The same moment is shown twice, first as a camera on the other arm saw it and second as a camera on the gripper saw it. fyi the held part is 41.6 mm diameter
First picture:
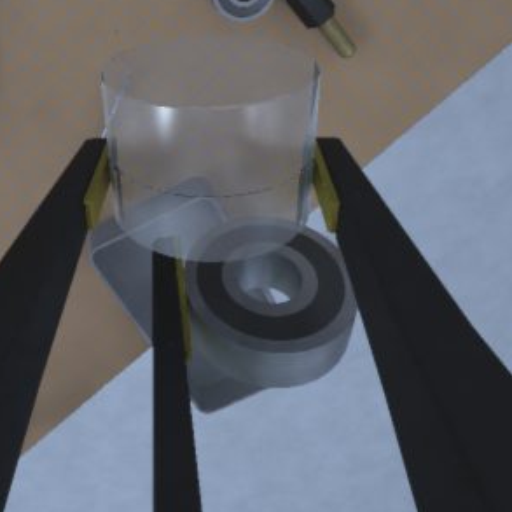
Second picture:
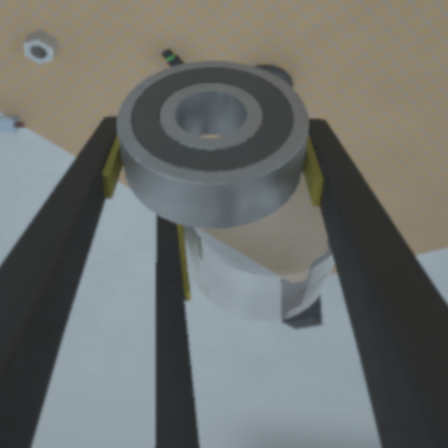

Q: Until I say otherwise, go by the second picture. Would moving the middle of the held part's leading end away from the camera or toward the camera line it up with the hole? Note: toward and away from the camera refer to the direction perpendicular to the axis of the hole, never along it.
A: away

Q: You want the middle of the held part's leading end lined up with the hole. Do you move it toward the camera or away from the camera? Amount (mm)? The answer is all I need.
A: 3.9 mm away

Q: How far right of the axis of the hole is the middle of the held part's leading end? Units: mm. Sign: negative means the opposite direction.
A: -13.6

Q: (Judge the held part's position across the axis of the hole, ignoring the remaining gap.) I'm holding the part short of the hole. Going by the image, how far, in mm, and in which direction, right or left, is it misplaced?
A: 13.6 mm, left

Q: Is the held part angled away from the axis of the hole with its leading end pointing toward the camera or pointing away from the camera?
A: toward

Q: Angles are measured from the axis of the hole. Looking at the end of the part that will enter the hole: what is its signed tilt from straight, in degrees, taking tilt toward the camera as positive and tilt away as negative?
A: 10°
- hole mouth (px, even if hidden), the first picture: [209, 199]
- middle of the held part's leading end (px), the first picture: [269, 276]
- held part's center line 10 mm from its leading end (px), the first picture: [266, 302]
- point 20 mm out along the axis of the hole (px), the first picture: [210, 268]
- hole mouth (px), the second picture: [263, 195]
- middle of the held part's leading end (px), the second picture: [210, 157]
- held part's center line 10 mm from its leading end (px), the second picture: [210, 125]
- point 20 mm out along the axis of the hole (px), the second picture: [269, 151]
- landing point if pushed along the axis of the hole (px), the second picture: [211, 203]
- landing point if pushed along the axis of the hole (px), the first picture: [272, 202]

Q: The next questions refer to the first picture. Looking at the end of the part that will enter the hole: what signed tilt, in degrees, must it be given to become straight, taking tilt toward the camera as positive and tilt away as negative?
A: -9°

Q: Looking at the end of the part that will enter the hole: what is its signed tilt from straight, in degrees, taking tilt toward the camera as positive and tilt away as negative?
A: 9°

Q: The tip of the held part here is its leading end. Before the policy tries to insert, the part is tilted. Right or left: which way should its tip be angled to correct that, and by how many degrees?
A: Left, 2 degrees

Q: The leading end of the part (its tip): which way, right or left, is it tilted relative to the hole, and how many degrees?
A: Right, 2°
